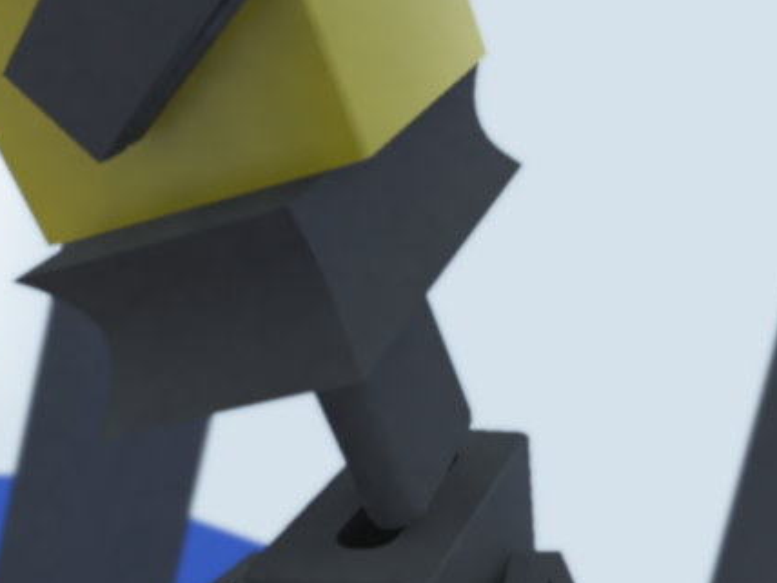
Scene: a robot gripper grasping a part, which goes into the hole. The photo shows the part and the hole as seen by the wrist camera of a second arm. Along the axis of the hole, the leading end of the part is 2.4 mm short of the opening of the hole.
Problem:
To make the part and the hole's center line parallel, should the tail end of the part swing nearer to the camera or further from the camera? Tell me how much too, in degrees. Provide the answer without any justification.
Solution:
0 degrees

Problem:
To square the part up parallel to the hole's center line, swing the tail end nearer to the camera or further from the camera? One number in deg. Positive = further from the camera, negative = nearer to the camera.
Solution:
0

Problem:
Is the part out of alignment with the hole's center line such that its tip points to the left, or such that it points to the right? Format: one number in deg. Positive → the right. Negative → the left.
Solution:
15

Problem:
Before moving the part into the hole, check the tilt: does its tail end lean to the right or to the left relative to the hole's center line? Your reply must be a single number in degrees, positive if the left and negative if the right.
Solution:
15

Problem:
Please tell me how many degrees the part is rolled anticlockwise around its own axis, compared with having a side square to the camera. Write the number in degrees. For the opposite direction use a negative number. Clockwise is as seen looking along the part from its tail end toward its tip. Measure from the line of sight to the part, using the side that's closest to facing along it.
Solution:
-27

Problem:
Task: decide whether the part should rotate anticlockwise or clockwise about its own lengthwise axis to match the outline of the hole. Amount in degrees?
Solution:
Clockwise, 2 degrees

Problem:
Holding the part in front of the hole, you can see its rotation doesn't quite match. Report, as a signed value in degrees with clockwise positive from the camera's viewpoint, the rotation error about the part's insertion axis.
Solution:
-2 degrees

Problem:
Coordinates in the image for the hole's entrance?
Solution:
(401, 493)

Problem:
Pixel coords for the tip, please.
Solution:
(427, 469)

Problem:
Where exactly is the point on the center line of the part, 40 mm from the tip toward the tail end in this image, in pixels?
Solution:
(276, 104)

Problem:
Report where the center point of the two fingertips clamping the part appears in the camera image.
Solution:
(213, 46)

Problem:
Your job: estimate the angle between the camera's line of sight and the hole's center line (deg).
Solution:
65 degrees

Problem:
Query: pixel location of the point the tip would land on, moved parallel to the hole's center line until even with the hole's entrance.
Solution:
(429, 488)

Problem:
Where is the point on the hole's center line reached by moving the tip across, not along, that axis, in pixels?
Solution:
(398, 473)

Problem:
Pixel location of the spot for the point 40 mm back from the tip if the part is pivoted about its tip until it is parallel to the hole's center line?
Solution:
(390, 81)
